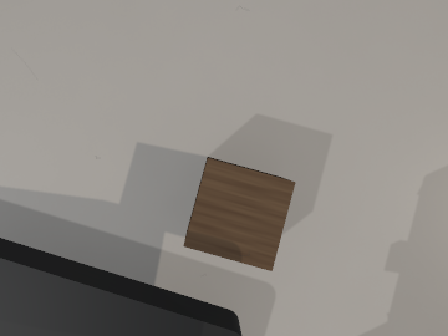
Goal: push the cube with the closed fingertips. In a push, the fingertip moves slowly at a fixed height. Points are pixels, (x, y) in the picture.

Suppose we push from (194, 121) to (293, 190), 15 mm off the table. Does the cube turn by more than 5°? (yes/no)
yes
